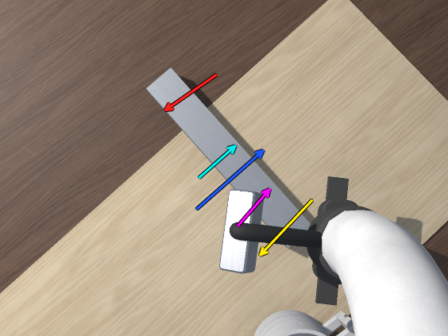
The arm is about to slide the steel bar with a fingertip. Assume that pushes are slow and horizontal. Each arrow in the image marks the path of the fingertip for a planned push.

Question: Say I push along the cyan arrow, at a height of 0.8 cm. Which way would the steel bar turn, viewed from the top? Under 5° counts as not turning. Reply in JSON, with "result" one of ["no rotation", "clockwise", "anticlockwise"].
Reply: {"result": "clockwise"}
